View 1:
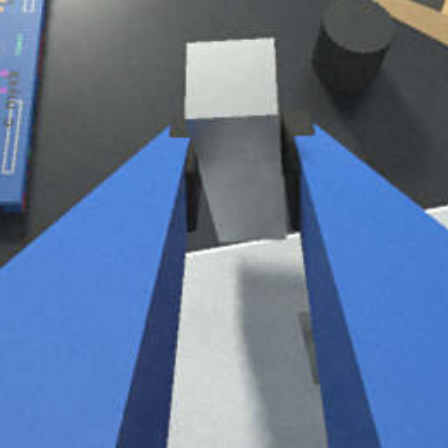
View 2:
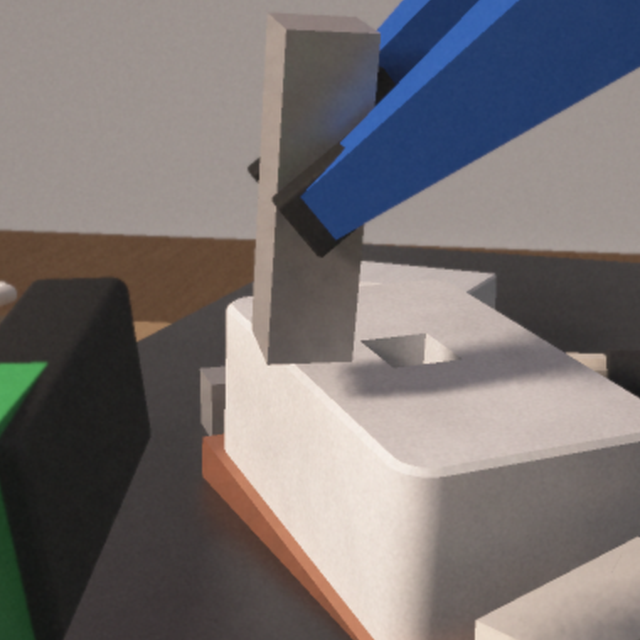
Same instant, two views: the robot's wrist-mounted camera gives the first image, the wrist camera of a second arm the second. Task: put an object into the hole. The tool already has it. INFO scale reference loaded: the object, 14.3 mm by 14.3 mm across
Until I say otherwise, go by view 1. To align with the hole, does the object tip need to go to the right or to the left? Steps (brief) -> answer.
Leading end at (252, 209), hole at (340, 341)
Gap along the axis ≈ 9.0 mm
Pushed straight in, it lands at (252, 225)
Its miss has a component of 103.8 px to the left
Scale that way ≈ 4.65 px/mm
Offset = 103.8 / 4.65 = 22.3 mm
Answer: right

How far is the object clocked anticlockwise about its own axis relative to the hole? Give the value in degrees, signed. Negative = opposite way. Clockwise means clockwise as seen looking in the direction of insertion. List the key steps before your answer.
Across its leading end, its midline runs from (219, 210) to (285, 208)
Matched to the hole, that would run from (219, 216) to (284, 202)
So it's rolled about 10° clockwise
Answer: -10

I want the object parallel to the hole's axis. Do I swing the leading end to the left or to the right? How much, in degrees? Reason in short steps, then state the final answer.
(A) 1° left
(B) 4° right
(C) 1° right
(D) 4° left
Leading end at (252, 209)
50 mm back along its center line: (232, 89)
If it were straight, that would be at (253, 86)
The difference has a component of 19.3 px to the left
At about 6.11 px/mm, that's 19.3 / 6.11 = 3.2 mm
Its back end leans asin(3.2 / 50) = 4° that way, so its leading end points to the right
Answer: D

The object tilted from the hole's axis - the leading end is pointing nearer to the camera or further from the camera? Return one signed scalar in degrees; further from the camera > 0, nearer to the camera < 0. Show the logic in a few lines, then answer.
Leading end at (252, 209)
50 mm back along its center line: (232, 89)
If it were straight, that would be at (253, 86)
The difference has a component of 6.1 px nearer to the camera
At about 5.23 px/mm, that's 6.1 / 5.23 = 1.2 mm
Its back end leans asin(1.2 / 50) = 1° that way, so its leading end points further from the camera
Answer: 1

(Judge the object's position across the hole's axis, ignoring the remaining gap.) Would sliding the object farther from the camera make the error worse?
Yes

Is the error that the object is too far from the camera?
Yes
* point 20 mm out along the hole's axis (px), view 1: (350, 313)
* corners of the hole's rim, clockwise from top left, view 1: (297, 312), (365, 300), (384, 371), (314, 385)
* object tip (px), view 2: (300, 345)
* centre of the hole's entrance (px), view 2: (410, 349)
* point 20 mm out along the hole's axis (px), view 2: (417, 249)
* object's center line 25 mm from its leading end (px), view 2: (310, 203)
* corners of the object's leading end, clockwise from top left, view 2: (251, 329), (331, 326), (352, 361), (267, 365)
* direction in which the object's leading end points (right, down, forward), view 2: [-0.10, 0.92, 0.39]
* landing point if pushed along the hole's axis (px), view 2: (298, 393)

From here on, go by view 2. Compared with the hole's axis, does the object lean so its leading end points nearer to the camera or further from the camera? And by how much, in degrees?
further, 3°

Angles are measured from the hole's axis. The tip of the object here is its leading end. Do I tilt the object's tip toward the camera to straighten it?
Yes.
